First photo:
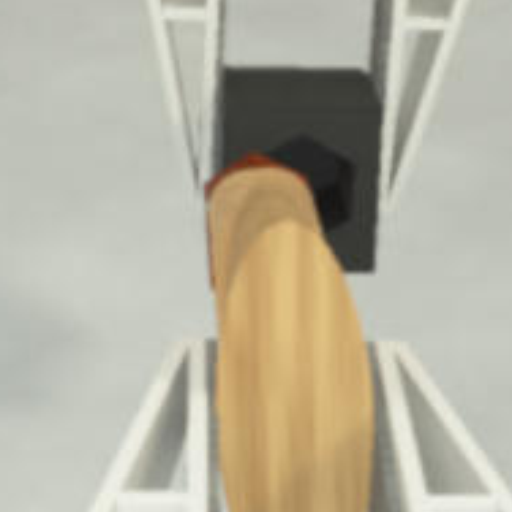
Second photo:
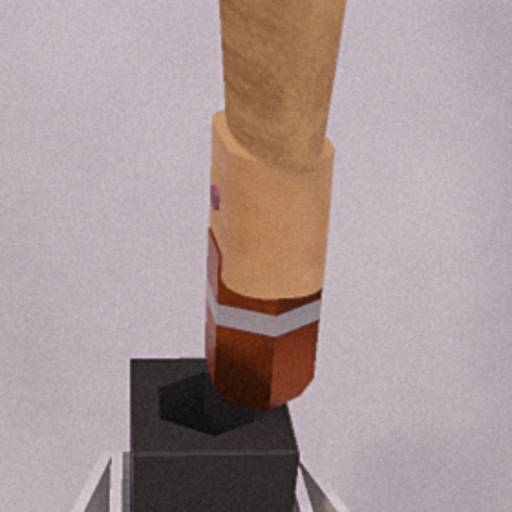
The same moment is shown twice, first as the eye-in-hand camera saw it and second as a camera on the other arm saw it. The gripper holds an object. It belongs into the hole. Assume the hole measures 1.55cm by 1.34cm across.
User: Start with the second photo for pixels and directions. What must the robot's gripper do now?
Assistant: Turn the object 5° clockwise, as seen from its back end. Move the object 6 mm left and 2 mm towards the camera. Then slide it straight in.
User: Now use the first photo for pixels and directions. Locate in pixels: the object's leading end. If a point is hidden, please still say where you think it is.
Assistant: (254, 200)
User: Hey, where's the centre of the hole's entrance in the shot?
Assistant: (301, 192)
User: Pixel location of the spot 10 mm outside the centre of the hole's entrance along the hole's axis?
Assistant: (307, 215)
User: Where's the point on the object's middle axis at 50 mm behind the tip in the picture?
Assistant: (281, 350)
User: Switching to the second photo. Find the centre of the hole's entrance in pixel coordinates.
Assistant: (210, 401)
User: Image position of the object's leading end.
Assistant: (257, 386)
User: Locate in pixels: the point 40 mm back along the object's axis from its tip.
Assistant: (273, 94)
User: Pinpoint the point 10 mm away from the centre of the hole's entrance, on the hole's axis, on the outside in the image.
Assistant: (213, 335)
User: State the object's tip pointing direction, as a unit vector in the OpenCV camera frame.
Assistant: [0.01, 0.81, 0.58]
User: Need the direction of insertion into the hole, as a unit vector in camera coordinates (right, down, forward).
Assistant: [0.00, 0.81, 0.58]
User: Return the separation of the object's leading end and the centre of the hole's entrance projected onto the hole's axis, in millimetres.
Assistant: 2 mm
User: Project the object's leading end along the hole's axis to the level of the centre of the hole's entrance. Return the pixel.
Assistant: (256, 397)
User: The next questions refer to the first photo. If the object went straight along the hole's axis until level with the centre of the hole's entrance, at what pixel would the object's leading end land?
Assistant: (253, 196)
